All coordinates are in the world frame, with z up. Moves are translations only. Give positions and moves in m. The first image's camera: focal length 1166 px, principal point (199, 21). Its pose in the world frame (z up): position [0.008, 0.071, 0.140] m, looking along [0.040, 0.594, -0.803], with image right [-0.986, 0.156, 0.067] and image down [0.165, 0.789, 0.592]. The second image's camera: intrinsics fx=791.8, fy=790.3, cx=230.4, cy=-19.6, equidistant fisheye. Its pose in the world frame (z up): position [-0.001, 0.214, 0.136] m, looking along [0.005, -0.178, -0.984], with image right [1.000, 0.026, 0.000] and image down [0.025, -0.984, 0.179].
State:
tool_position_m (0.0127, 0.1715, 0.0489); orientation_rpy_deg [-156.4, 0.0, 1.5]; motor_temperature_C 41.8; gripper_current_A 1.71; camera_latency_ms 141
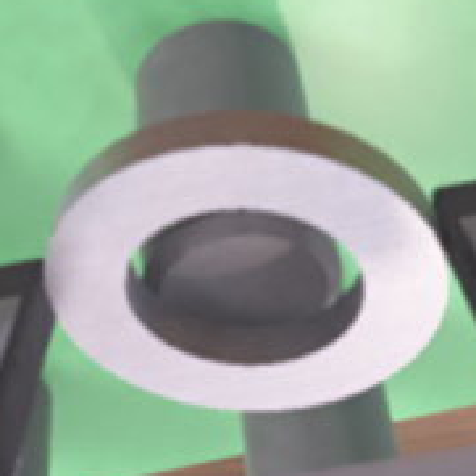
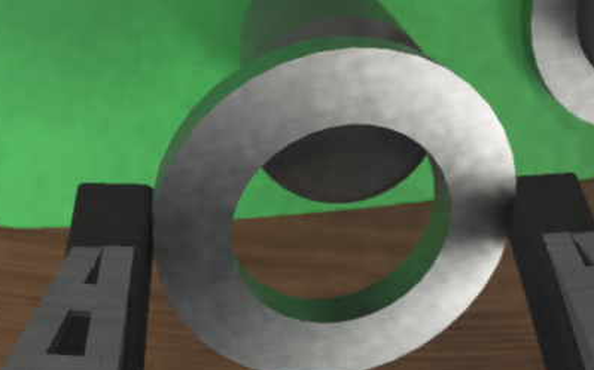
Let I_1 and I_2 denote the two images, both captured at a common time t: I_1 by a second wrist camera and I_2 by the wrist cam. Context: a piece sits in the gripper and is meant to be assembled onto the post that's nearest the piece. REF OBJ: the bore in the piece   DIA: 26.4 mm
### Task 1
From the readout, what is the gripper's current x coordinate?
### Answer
0.0127 m

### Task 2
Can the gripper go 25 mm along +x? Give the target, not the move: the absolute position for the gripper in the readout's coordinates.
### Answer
(0.0377, 0.1715, 0.0489)
